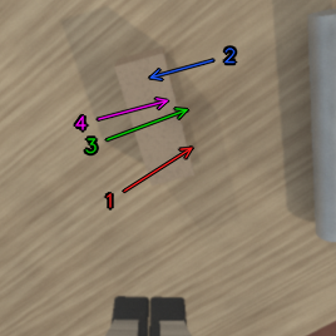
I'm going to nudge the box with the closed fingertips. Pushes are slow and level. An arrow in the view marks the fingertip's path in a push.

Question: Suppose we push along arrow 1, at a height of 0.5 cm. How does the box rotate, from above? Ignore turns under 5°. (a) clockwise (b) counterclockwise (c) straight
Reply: b
